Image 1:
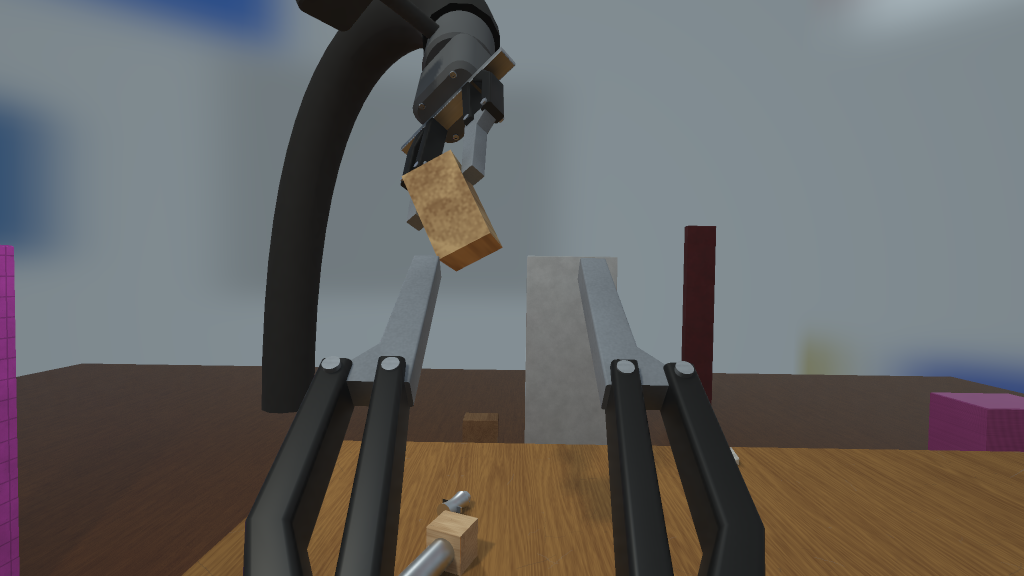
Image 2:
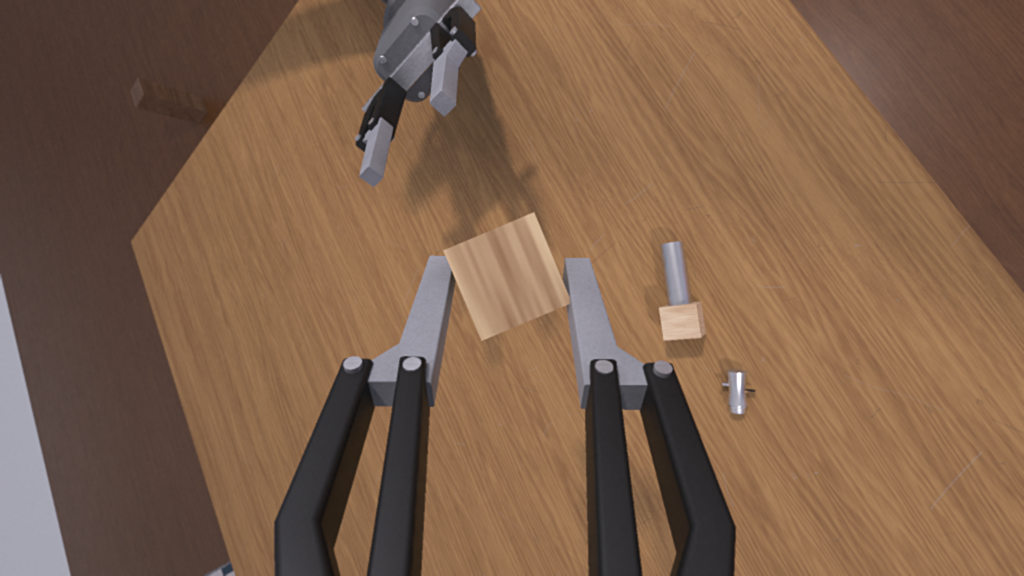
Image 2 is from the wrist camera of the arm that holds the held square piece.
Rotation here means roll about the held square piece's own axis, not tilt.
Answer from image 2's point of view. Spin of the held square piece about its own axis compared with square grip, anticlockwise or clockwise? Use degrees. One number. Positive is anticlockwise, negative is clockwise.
+24
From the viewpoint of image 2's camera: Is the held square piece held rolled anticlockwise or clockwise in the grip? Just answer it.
Anticlockwise
